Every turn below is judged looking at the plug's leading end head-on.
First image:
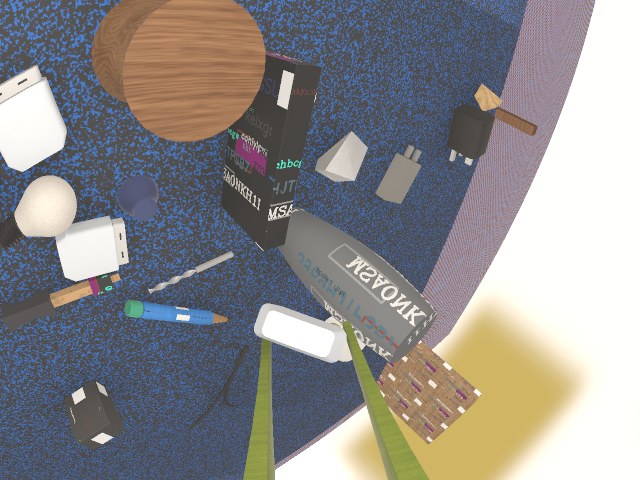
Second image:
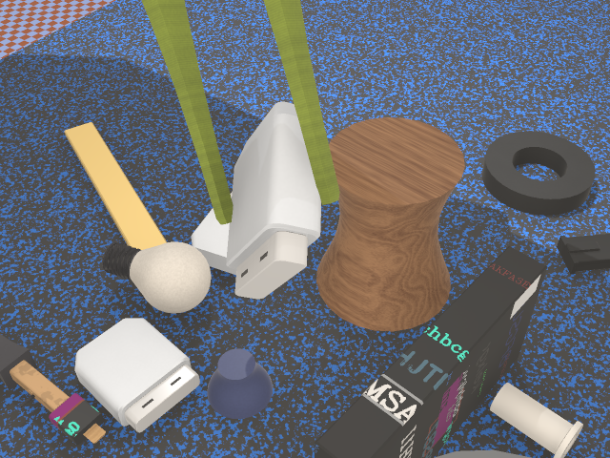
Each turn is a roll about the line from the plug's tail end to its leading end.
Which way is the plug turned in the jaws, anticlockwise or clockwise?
Anticlockwise
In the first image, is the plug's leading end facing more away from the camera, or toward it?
Away
